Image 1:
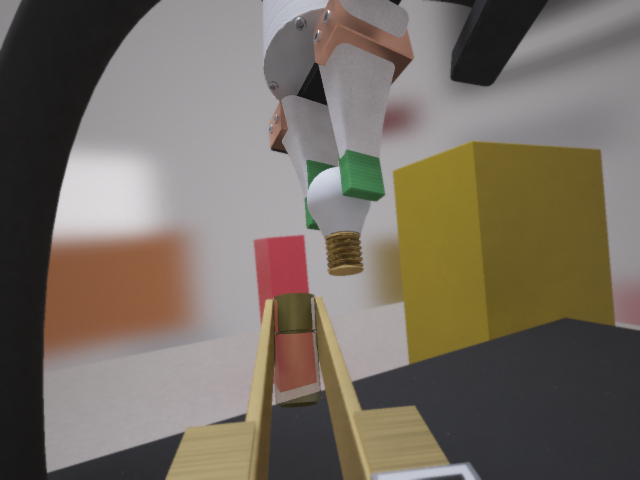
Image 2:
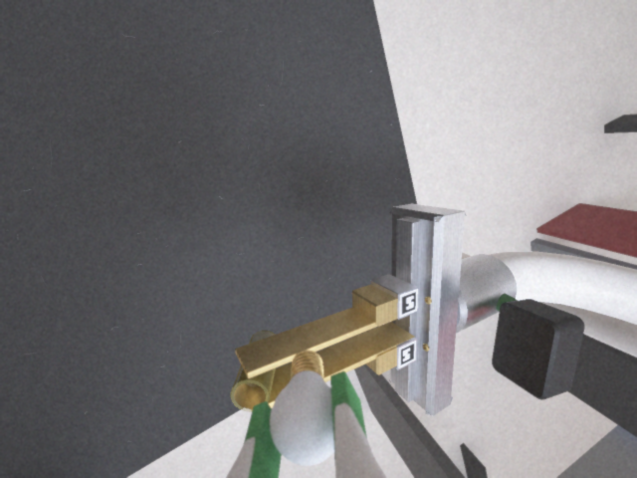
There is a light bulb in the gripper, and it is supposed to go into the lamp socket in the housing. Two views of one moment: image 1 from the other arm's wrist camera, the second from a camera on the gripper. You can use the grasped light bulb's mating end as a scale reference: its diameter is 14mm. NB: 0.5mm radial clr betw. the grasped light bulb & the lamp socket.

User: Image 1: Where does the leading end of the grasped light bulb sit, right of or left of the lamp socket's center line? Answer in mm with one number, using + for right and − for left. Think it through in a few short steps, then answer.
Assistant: Leading end at (345, 272), lamp socket at (294, 297)
Gap along the axis ≈ 2.8 mm
Pushed straight in, it lands at (346, 279)
Its miss has a component of 53.4 px right
Scale that way ≈ 2.44 px/mm
Offset = 53.4 / 2.44 = 21.9 mm
Answer: 21.9

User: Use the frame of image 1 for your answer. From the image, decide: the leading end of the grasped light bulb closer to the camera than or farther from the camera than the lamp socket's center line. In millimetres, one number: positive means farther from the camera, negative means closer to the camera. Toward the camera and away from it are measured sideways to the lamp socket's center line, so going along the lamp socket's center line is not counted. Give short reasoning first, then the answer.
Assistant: Image 1: leading end at (345, 272), lamp socket at (294, 297)
Image 2: leading end at (307, 362), lamp socket at (249, 396)
Let g be the gap along the axis, d the offset away from image 1's camera, and s the offset to the right in image 1
s ≈ 21.9 mm
In image 1 it looks 8.0 mm out along the axis: 0.98 g - 0.19 d + 0.01 s = 8.0
In image 2 it looks 20.3 mm across the axis (right is positive): -0.97 d - 0.25 s = 20.3
Solving: g = 2.8 mm, d = -26.6 mm
Answer: -26.6

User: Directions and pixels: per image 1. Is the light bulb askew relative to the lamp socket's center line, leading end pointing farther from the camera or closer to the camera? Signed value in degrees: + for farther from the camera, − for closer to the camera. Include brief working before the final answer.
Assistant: Leading end at (345, 272)
30 mm back along its center line: (338, 199)
If it were straight, that would be at (338, 200)
The difference has a component of 1.3 px closer to the camera
At about 1.17 px/mm, that's 1.3 / 1.17 = 1.1 mm
Its back end leans asin(1.1 / 30) = 2° that way, so its leading end points farther from the camera
Answer: 2
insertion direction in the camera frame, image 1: [0.07, 0.93, -0.35]
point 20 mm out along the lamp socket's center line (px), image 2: (239, 434)
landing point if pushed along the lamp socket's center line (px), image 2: (307, 358)

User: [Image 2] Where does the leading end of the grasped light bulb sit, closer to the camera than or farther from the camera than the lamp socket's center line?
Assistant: closer

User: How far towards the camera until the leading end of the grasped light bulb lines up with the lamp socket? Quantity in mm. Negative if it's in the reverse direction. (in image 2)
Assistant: -25.6
